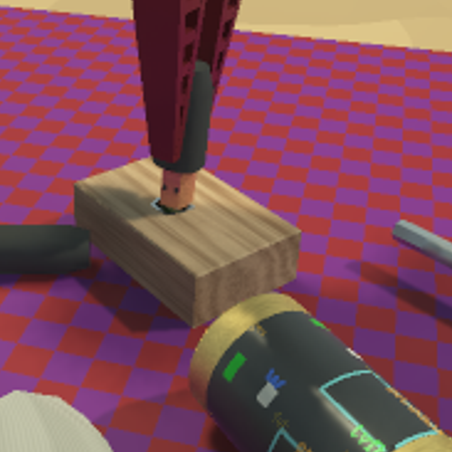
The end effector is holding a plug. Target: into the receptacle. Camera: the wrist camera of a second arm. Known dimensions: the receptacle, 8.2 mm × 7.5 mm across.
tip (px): (174, 201)
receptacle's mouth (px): (171, 204)
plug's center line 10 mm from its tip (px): (177, 169)
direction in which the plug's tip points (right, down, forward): [-0.06, 0.87, 0.50]
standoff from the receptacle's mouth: 1 mm
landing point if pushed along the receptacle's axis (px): (174, 206)
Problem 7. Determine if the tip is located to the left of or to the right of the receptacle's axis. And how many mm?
1 mm right
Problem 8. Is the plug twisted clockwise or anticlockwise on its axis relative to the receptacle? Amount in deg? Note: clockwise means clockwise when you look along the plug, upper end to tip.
Unclear from this view: somewhere between 2° clockwise and 37° anticlockwise. I'd look again from closer, or from another side.
